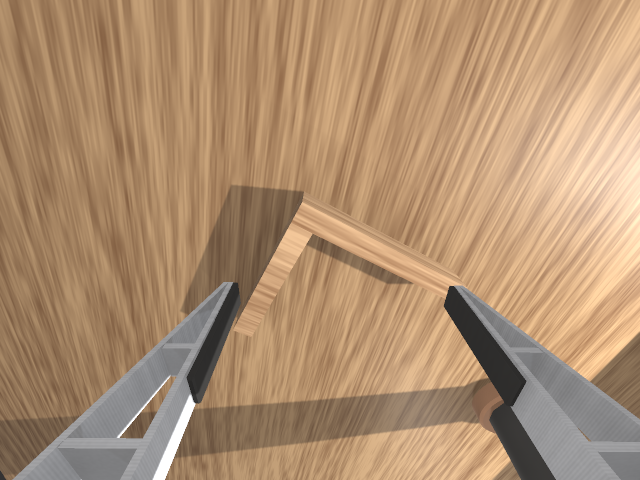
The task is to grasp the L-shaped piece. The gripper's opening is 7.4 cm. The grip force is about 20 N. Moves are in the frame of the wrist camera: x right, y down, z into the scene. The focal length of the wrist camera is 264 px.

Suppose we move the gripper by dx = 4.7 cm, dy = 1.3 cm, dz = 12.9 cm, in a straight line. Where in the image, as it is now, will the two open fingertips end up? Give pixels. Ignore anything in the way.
(341, 277) and (429, 279)

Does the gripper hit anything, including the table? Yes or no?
Yes
